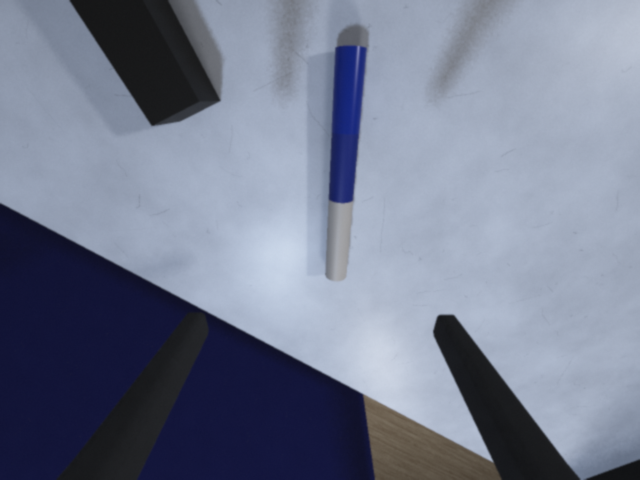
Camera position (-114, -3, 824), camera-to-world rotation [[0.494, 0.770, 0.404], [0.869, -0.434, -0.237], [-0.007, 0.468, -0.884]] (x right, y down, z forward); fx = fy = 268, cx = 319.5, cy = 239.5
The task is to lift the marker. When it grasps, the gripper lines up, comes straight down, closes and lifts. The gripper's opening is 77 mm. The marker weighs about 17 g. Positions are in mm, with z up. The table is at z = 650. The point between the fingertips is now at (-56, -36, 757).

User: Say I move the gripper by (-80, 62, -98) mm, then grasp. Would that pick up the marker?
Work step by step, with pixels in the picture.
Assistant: Open fingertips: (272, 19) and (431, 20)
Their height above the table: 9 mm
Way in: clear.
Between the pads: nothing. They close 5 mm to the side of it.
Answer: No.
